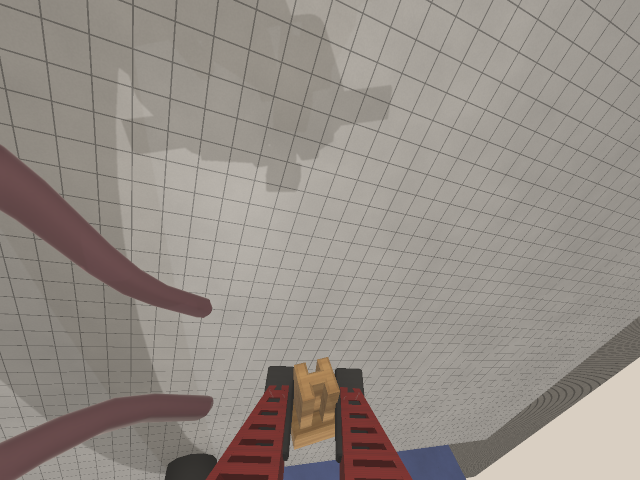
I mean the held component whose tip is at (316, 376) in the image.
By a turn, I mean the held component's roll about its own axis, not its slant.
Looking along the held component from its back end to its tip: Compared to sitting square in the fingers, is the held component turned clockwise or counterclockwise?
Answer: clockwise

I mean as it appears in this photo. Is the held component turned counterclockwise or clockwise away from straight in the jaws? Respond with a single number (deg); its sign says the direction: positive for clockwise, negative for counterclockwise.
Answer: -18
